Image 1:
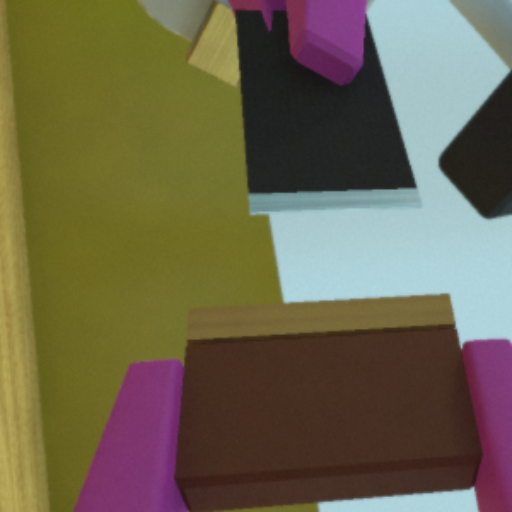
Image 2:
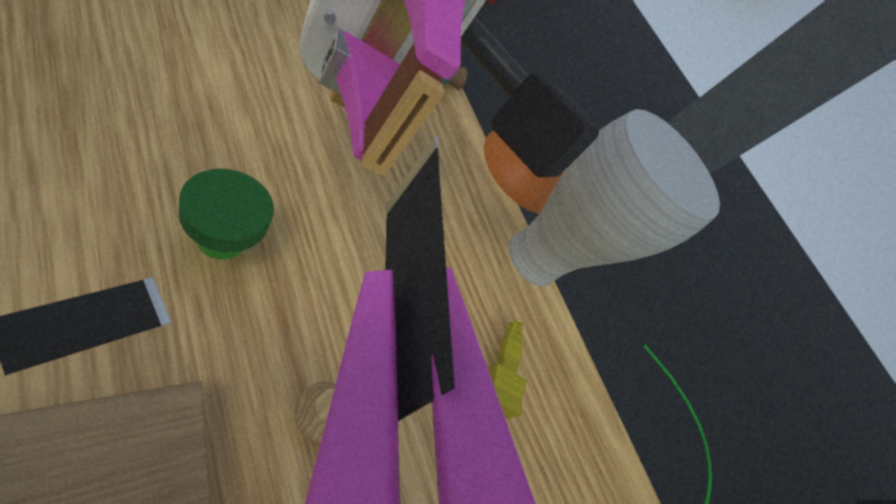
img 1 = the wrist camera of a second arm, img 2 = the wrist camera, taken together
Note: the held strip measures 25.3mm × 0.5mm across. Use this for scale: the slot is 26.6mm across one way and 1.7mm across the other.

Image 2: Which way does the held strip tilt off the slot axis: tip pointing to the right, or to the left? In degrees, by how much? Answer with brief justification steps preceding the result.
Tip at (410, 172)
50 mm back along its center line: (412, 366)
If it were straight, that would be at (421, 359)
The difference has a component of 9.4 px to the left
At about 5.71 px/mm, that's 9.4 / 5.71 = 1.6 mm
Its back end leans asin(1.6 / 50) = 2° that way, so its tip points to the right
So: Right, 2°

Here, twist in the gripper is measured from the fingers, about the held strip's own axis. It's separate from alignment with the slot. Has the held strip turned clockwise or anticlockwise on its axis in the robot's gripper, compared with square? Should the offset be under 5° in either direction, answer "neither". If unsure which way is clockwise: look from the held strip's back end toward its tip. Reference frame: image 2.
Clockwise

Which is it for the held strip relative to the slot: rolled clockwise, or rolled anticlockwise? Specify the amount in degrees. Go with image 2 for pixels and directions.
Anticlockwise, 3°

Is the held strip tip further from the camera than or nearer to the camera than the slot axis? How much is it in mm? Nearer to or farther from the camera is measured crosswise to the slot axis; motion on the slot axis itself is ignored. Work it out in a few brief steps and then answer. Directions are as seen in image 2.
Image 2: tip at (410, 172), slot at (400, 132)
Image 1: tip at (337, 210), slot at (322, 319)
Let g be the gap along the axis, d the offset away from image 2's camera, and s the offset to the right in image 2
s ≈ 1.9 mm
In image 2 it looks 9.5 mm out along the axis: 0.57 g + 0.82 d - 0.01 s = 9.5
In image 1 it looks 3.2 mm across the axis (right is positive): -0.83 d + 0.55 s = 3.2
Solving: g = 20.4 mm, d = -2.6 mm
So: Nearer, 2.6 mm

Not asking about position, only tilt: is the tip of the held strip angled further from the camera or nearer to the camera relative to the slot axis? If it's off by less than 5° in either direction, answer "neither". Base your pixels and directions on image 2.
neither

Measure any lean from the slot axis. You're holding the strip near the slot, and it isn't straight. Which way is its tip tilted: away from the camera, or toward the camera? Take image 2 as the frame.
toward

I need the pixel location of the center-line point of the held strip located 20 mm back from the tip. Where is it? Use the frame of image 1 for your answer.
(322, 128)

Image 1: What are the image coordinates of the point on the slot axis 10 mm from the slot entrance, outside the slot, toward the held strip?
(319, 264)

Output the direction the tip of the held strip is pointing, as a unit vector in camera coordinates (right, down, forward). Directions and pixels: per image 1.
[0.18, 0.77, -0.61]

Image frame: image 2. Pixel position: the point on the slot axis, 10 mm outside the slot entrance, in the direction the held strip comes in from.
(401, 154)

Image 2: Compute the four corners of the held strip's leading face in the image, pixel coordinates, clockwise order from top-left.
(434, 137), (435, 138), (389, 202), (387, 202)

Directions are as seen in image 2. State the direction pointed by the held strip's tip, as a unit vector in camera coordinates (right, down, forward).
[-0.06, -0.81, 0.59]

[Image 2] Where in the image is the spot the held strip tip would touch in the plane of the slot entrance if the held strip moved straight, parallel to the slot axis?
(407, 124)

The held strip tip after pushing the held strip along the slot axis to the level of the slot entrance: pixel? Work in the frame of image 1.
(347, 317)
